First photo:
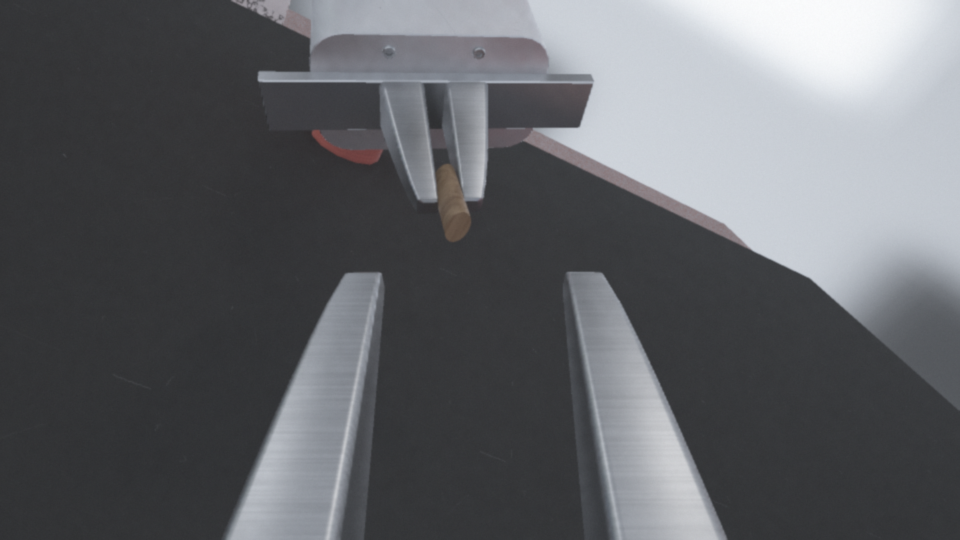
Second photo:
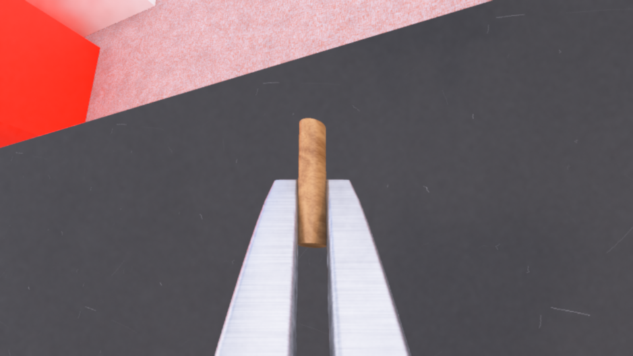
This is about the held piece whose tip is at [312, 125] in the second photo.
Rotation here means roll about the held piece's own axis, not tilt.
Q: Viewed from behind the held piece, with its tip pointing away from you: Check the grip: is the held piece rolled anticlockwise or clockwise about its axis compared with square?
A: Anticlockwise
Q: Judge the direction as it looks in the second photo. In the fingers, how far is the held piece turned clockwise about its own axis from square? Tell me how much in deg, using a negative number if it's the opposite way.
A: -25
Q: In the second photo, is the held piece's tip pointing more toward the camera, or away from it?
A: Away
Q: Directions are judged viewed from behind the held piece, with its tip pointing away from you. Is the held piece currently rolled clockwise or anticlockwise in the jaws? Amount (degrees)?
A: 25° anticlockwise
